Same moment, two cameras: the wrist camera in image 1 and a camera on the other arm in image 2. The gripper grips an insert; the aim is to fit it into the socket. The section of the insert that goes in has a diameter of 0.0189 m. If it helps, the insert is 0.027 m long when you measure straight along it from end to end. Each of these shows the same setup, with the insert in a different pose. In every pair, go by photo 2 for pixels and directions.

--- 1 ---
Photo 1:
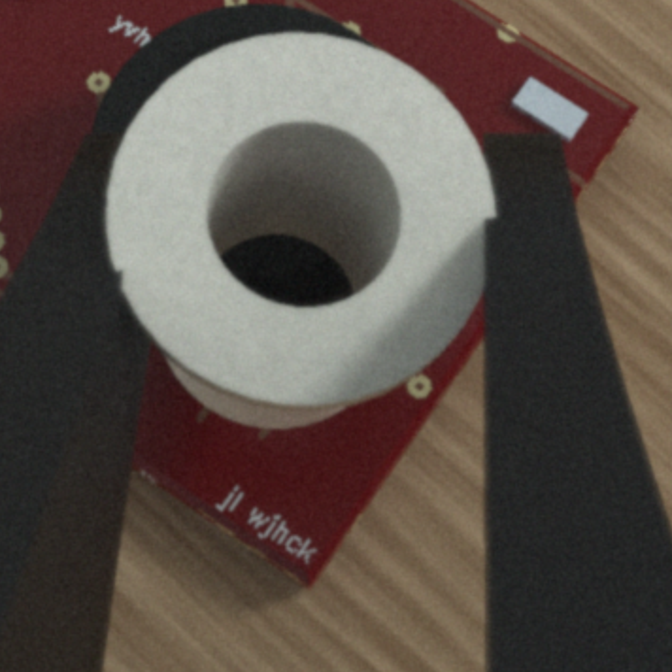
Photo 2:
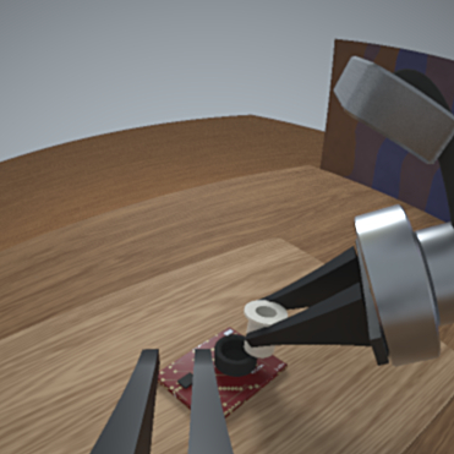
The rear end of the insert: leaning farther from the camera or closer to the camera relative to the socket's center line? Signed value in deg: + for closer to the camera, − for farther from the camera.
-5

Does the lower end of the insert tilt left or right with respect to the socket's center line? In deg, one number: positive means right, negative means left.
-3
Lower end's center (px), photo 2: (259, 348)

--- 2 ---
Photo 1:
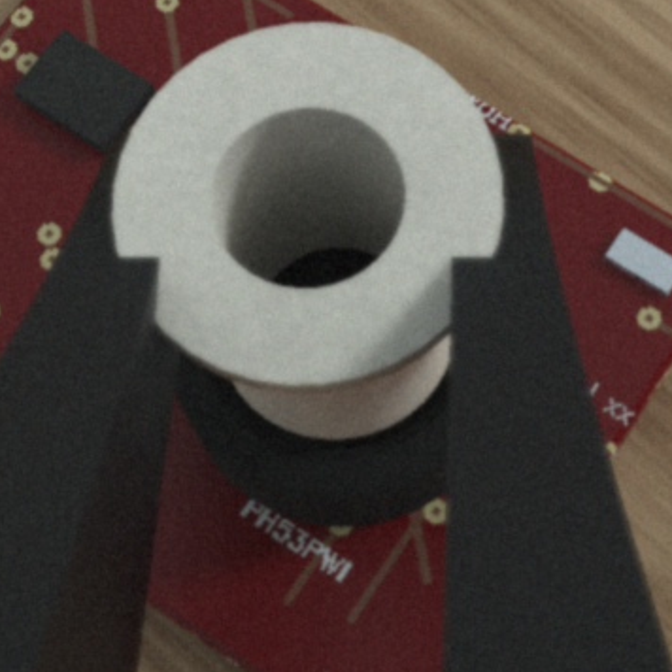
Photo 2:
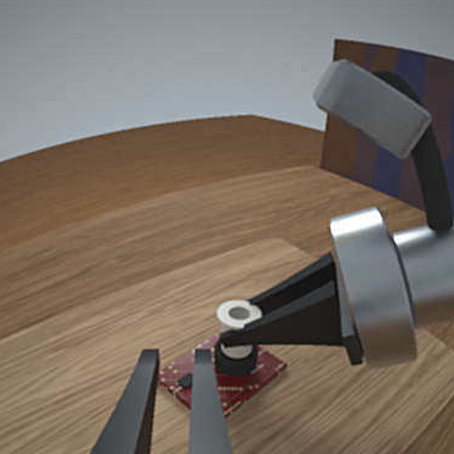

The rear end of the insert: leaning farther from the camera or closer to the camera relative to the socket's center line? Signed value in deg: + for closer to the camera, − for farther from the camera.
0

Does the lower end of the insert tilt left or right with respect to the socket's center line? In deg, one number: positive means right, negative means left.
0

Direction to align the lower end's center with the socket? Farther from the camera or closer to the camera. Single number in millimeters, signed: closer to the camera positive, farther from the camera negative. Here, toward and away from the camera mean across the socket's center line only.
0.0
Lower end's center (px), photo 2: (236, 347)

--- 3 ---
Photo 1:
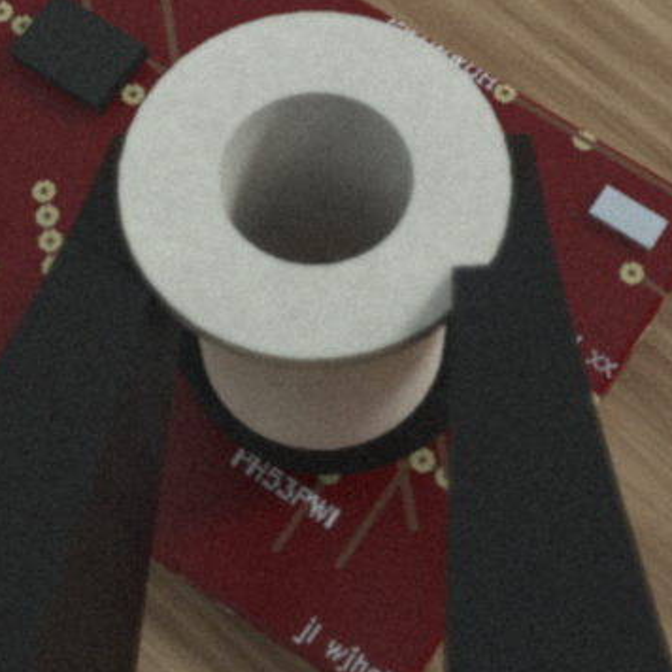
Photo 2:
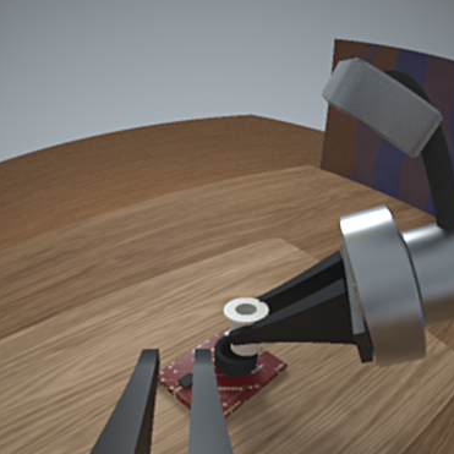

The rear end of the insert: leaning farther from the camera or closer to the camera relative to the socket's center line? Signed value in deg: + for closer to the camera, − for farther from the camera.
-4

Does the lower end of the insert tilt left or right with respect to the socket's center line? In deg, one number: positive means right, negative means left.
+5

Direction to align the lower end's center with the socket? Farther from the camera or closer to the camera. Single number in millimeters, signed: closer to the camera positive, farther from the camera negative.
-0.4
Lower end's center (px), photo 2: (246, 345)

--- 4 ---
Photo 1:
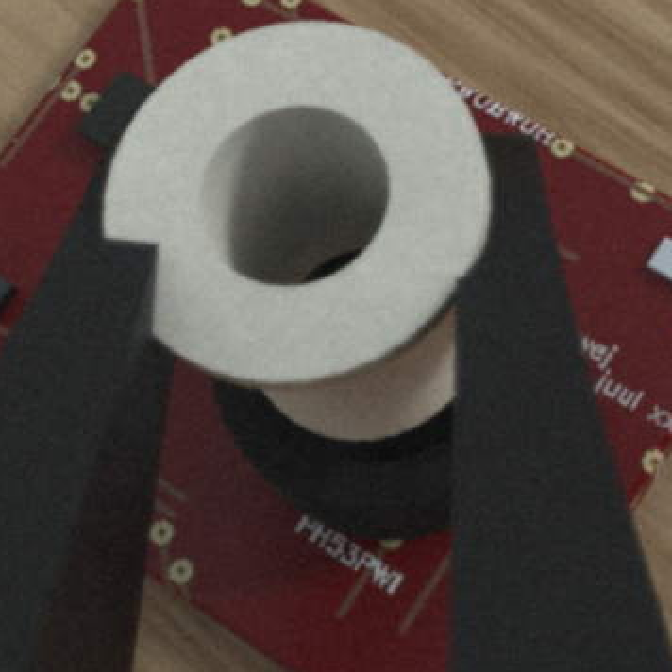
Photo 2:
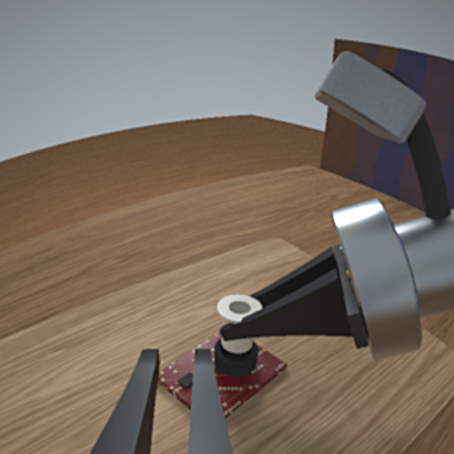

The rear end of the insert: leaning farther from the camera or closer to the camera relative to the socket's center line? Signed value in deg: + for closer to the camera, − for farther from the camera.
0

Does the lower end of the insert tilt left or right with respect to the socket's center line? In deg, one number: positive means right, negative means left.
0

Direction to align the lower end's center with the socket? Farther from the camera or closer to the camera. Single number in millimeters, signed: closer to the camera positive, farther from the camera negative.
0.0
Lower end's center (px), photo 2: (237, 342)

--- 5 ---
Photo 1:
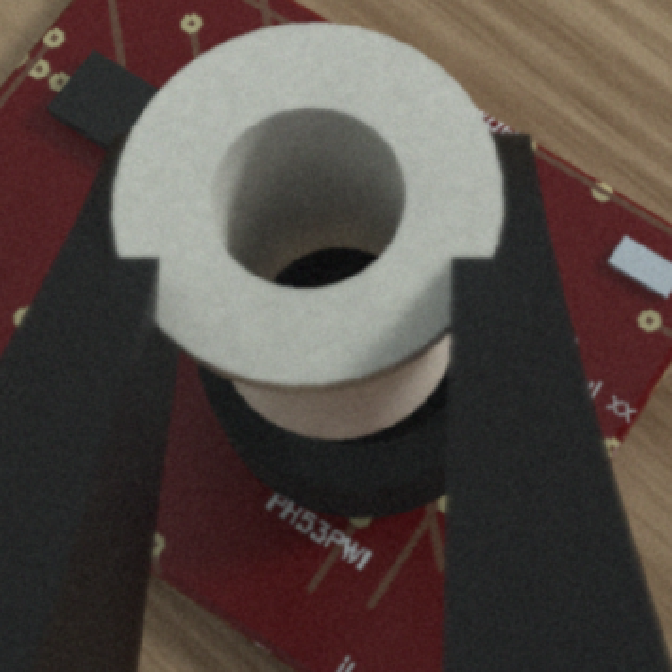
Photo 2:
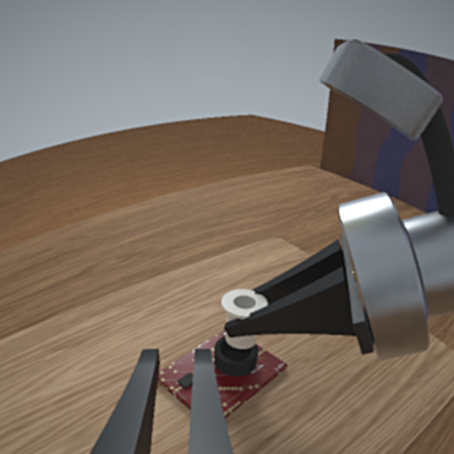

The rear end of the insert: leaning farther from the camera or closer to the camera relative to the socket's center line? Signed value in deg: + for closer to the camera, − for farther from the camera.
0

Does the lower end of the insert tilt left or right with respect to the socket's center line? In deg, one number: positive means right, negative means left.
0

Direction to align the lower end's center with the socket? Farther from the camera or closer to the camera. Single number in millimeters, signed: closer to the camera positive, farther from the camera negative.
-1.2
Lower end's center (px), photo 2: (241, 338)

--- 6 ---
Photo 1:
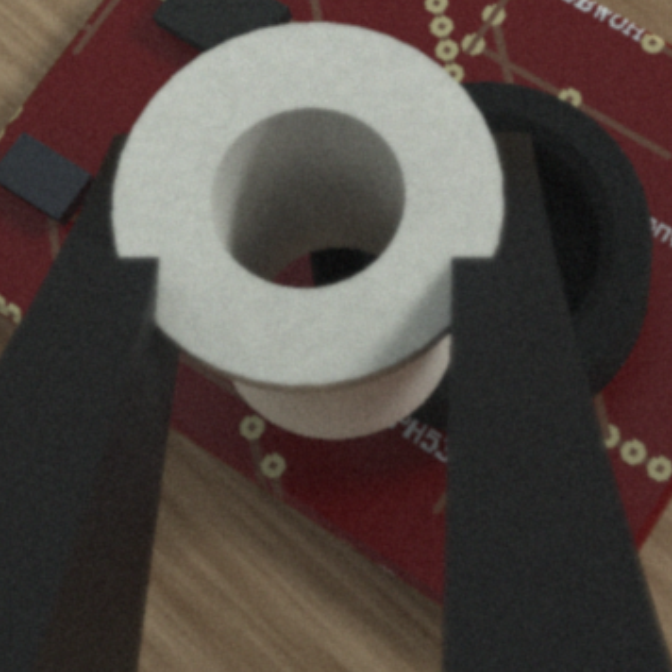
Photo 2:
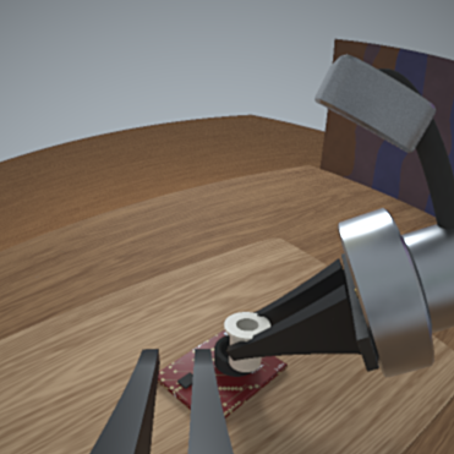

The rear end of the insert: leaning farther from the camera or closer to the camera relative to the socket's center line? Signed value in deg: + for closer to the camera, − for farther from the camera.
-4

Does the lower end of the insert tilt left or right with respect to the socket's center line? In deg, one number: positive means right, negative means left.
+2

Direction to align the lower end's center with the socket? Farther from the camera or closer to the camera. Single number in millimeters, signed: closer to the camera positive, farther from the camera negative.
-11.8
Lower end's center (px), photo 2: (245, 361)
